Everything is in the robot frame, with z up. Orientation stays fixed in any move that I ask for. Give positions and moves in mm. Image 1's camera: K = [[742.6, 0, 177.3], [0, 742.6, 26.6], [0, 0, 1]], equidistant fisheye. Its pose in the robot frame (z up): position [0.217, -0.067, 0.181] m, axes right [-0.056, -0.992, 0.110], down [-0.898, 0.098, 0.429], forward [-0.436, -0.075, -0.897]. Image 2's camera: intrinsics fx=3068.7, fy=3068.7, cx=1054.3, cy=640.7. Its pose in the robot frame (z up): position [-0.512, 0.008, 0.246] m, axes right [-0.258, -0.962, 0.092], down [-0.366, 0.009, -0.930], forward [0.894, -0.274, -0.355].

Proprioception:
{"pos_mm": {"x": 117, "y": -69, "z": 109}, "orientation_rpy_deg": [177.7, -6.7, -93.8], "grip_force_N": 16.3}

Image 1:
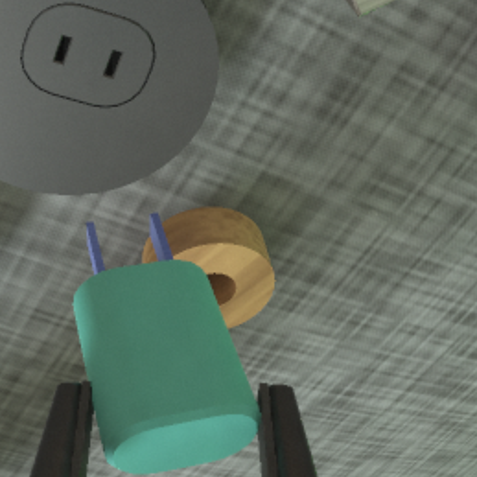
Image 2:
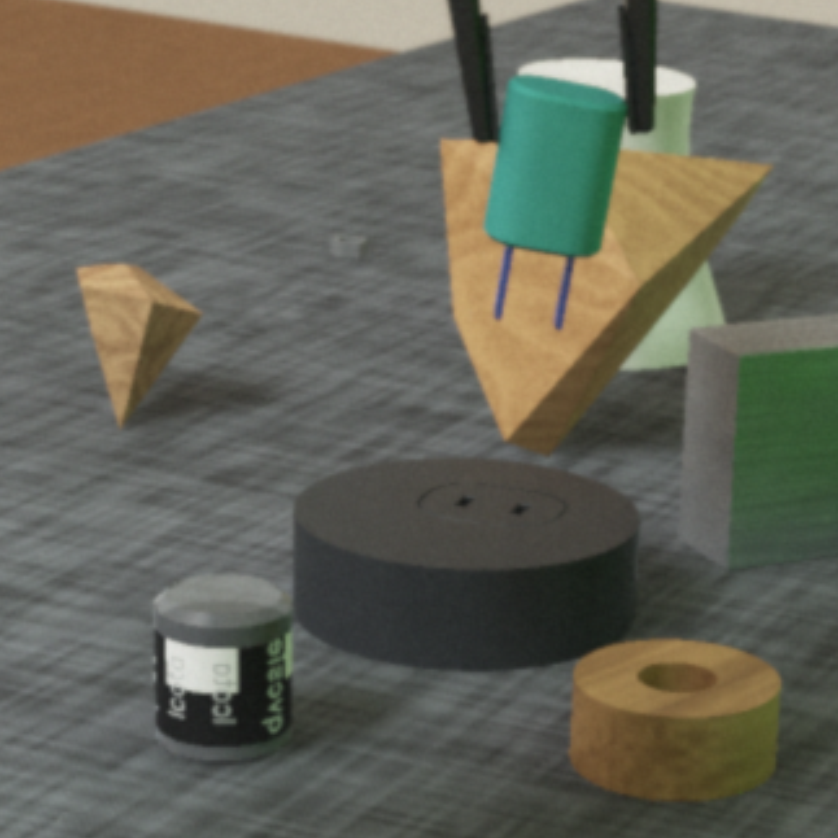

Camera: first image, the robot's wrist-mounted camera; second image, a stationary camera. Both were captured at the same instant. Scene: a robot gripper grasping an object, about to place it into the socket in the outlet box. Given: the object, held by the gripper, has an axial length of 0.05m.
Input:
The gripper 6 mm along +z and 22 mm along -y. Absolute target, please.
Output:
{"x": 117, "y": -91, "z": 115}
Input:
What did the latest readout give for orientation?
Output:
[177.7, -6.7, -93.8]
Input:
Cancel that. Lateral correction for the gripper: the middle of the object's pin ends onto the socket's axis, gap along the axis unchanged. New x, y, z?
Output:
{"x": 132, "y": -64, "z": 109}
